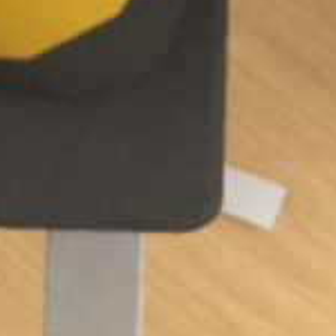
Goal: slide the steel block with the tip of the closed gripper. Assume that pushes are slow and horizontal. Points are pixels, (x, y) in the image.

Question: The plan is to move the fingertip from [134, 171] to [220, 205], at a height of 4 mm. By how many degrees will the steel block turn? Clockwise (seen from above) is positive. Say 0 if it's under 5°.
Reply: -25
